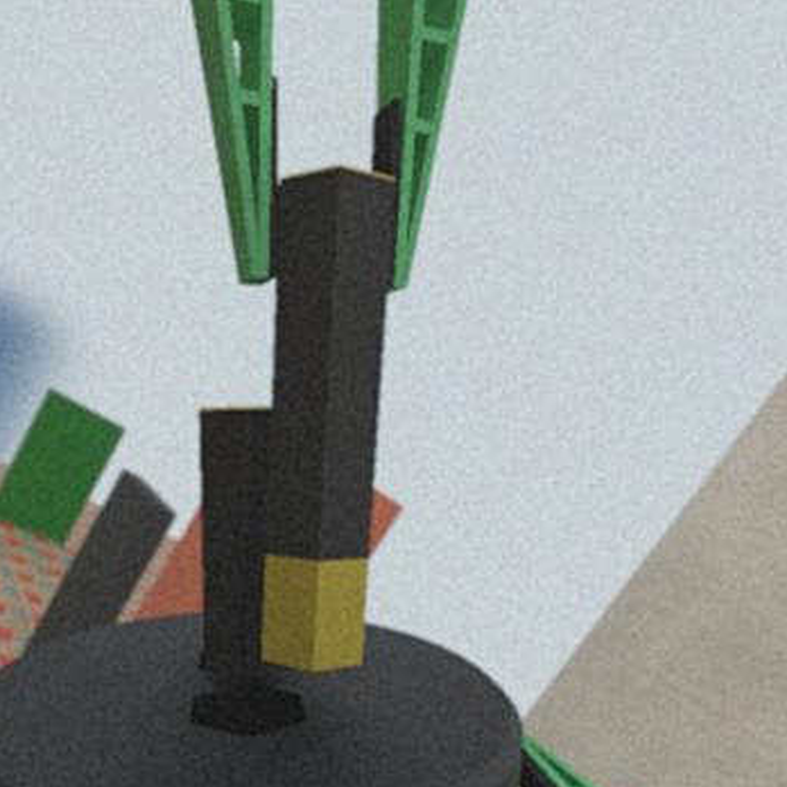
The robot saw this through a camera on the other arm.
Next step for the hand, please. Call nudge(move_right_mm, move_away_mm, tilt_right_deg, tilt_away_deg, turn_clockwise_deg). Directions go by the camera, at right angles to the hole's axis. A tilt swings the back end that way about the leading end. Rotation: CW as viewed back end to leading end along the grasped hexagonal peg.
nudge(-10.7, -5.0, -2, -1, -4)

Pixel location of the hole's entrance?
(247, 707)

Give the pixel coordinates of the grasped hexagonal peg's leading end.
(310, 655)

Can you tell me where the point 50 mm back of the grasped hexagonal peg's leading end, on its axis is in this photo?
(326, 352)

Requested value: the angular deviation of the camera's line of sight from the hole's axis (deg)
66 degrees

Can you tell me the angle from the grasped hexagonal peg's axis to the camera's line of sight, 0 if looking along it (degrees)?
72 degrees

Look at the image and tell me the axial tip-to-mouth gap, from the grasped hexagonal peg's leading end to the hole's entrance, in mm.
7.8 mm

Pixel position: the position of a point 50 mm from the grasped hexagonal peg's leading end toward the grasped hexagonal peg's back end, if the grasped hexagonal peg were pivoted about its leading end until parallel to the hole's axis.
(315, 351)

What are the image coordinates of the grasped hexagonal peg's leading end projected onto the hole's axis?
(247, 664)

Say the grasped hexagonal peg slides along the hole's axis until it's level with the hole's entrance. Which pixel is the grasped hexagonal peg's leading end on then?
(309, 697)

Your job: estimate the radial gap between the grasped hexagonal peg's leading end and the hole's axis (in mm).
11.8 mm
